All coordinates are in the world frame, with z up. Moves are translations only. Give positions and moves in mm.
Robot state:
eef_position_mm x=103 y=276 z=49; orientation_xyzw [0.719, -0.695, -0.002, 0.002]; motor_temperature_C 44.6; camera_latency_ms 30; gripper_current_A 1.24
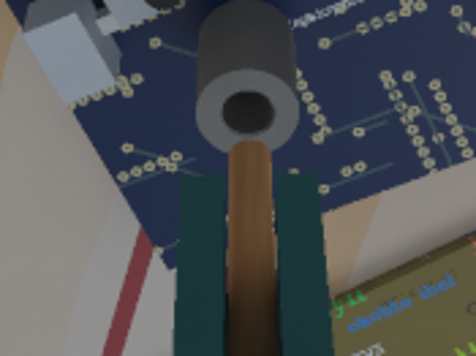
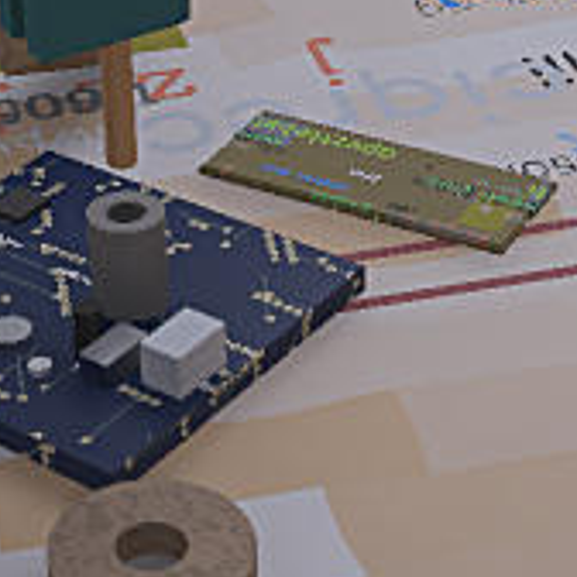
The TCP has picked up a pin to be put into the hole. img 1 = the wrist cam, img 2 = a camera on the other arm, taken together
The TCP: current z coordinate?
49
